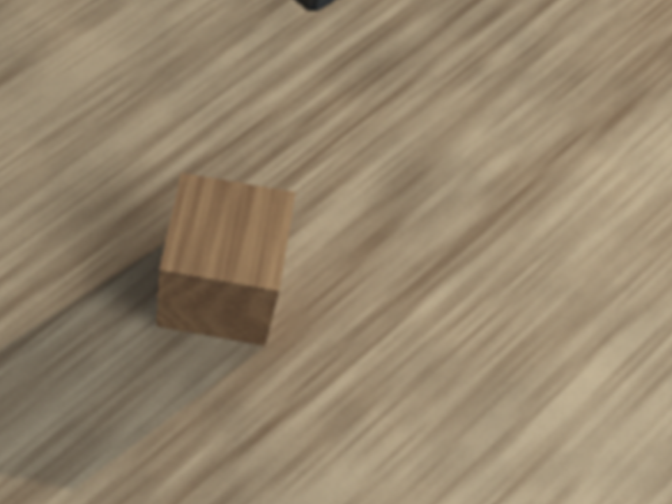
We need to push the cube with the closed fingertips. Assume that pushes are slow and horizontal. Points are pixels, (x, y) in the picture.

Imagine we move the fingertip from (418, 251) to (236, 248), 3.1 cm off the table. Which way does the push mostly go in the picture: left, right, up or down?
left

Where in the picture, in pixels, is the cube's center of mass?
(223, 261)

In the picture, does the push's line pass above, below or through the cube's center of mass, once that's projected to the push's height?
Through it

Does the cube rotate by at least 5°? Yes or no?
No
